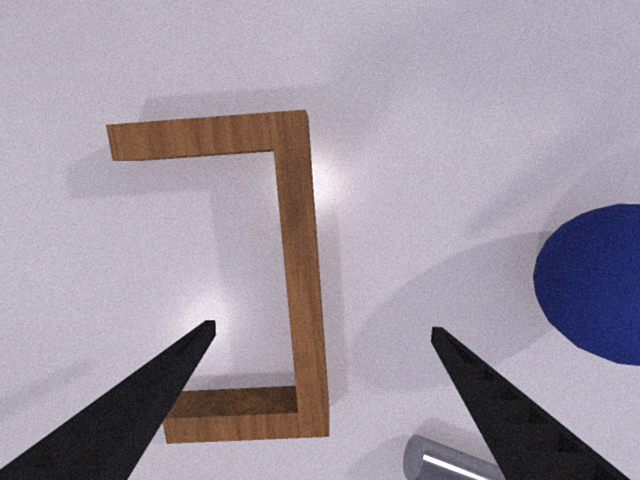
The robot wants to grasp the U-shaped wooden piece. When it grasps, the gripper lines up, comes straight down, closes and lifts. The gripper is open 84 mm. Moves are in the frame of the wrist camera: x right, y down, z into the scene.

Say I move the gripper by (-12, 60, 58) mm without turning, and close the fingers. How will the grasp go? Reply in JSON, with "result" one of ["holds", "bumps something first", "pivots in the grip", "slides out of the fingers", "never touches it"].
{"result": "bumps something first"}

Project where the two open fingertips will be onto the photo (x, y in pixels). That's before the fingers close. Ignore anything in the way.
(224, 409) and (375, 414)

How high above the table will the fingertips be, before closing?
11 mm
